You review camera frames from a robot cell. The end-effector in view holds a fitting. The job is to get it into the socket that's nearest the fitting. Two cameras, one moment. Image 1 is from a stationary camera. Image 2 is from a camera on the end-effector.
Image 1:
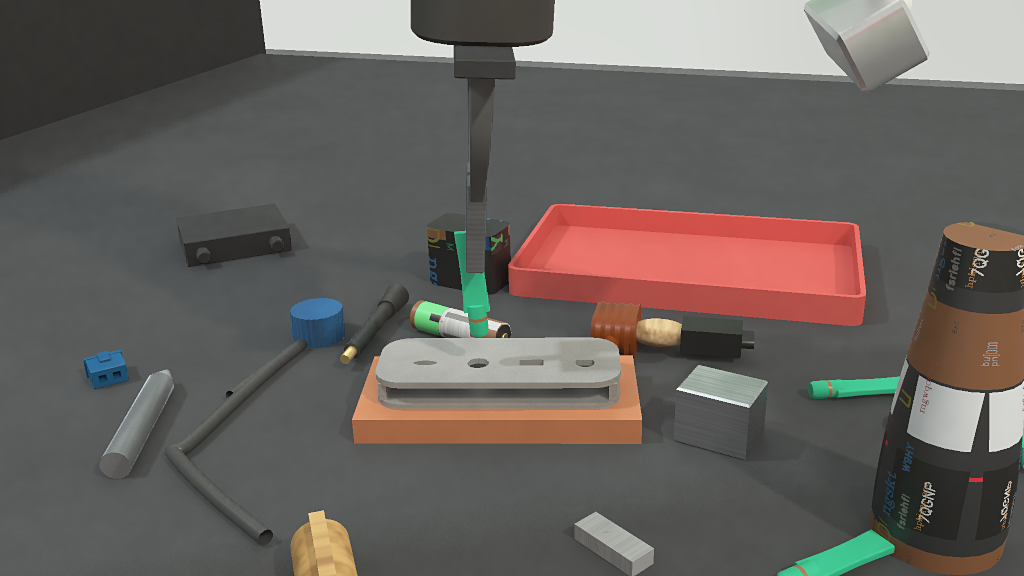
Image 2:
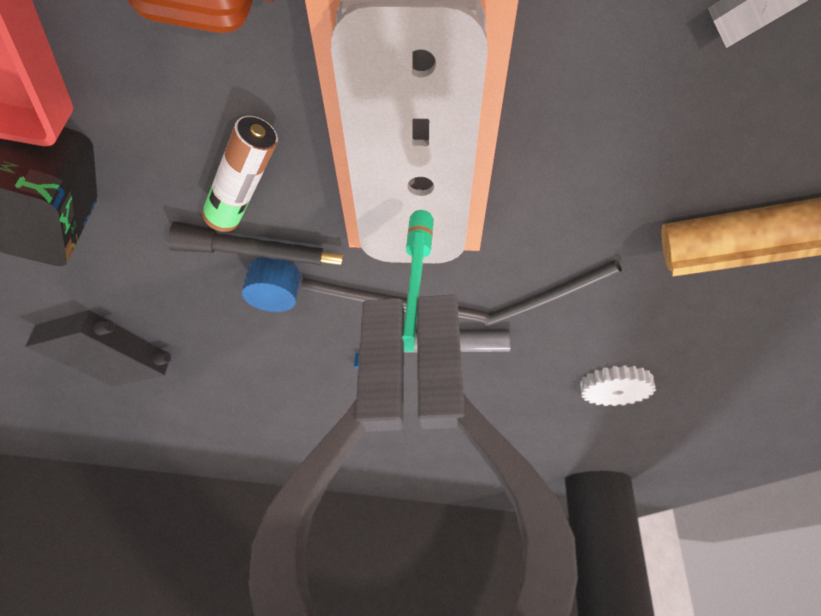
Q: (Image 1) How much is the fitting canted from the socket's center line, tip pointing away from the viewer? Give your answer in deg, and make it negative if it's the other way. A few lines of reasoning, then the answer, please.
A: Tip at (479, 333)
20 mm back along its center line: (474, 287)
If it were straight, that would be at (477, 288)
The difference has a component of 1.2 px away from the viewer
At about 1.02 px/mm, that's 1.2 / 1.02 = 1.2 mm
Its rear end leans asin(1.2 / 20) = 3° that way, so its tip points toward the viewer
Answer: -3
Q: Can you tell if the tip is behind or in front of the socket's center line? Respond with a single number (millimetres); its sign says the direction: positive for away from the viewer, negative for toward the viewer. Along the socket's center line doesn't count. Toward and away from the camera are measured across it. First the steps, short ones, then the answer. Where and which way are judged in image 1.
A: Image 1: tip at (479, 333), socket at (478, 362)
Image 2: tip at (421, 215), socket at (420, 186)
Let g be the gap along the axis, d the offset away from image 1's camera, and s the offset to the right in image 1
s ≈ 1.2 mm
In image 1 it looks 11.5 mm out along the axis: 0.88 g + 0.47 d = 11.5
In image 2 it looks 0.8 mm across the axis (right is positive): -0.99 d - 0.12 s = 0.8
Solving: g = 13.6 mm, d = -1.0 mm
Answer: -1.0
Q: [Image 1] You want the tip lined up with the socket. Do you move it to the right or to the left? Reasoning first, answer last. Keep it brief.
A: Tip at (479, 333), socket at (478, 362)
Gap along the axis ≈ 13.5 mm
Pushed straight in, it lands at (481, 363)
Its miss has a component of 3.0 px to the right
Scale that way ≈ 2.46 px/mm
Offset = 3.0 / 2.46 = 1.2 mm
Answer: left
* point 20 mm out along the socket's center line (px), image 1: (476, 318)
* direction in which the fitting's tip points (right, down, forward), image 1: [0.10, 0.93, 0.35]
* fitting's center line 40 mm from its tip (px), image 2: (409, 334)
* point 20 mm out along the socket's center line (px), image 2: (418, 235)
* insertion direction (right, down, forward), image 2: [0.04, -0.85, 0.53]
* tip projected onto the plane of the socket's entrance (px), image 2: (423, 183)
